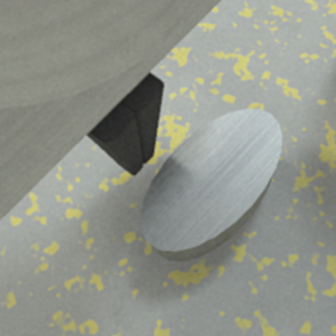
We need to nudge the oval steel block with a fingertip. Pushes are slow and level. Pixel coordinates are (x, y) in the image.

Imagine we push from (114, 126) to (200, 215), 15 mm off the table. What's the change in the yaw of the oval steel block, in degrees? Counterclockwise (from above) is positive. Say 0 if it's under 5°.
34
